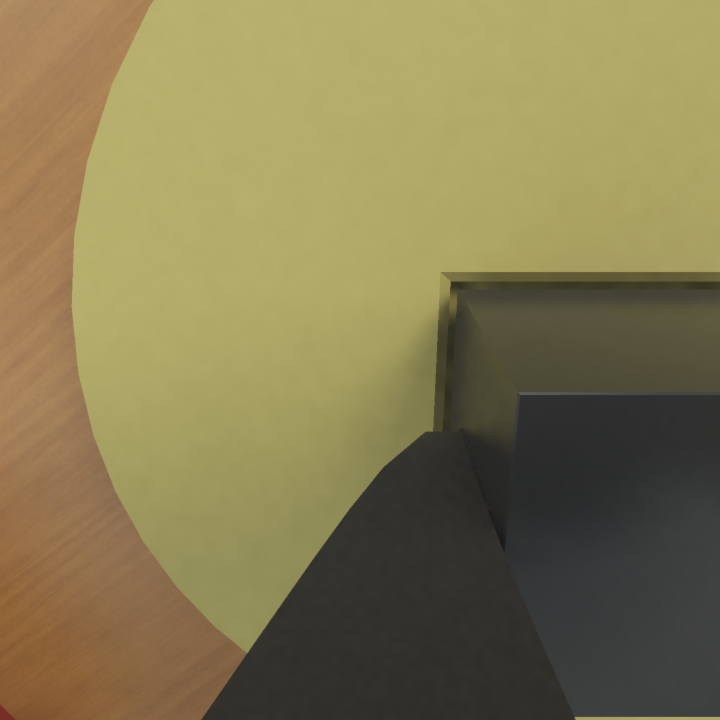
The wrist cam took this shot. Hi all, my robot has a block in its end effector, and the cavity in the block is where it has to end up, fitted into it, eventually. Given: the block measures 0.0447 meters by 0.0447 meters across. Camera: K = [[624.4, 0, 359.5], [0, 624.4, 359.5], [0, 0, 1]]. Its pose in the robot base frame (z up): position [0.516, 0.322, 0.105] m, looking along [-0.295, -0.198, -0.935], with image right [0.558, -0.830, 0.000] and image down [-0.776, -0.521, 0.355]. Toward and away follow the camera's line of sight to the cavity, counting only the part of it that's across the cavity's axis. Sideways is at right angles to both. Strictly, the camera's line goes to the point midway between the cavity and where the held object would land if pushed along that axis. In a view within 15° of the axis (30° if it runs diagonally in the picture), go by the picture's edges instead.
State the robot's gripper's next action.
It's lined up and straight, so slide it straight in.

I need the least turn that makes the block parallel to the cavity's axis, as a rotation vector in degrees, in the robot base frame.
[0, 0, 0]

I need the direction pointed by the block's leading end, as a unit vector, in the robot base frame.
[0.00, 0.00, -1.00]

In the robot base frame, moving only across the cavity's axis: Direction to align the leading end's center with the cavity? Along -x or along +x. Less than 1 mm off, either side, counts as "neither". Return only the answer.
neither

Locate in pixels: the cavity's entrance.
[576, 412]

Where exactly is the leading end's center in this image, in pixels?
[577, 413]

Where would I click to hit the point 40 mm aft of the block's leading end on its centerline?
[690, 563]

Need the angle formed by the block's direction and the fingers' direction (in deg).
1°

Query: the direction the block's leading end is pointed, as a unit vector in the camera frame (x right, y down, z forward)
[0.00, -0.36, 0.93]

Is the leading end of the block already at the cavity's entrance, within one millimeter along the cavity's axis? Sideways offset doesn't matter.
Yes

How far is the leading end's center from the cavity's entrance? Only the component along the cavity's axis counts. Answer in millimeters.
0 mm

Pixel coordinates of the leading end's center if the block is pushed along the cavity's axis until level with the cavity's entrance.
[577, 412]

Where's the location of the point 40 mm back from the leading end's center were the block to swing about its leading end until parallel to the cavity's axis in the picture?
[690, 563]
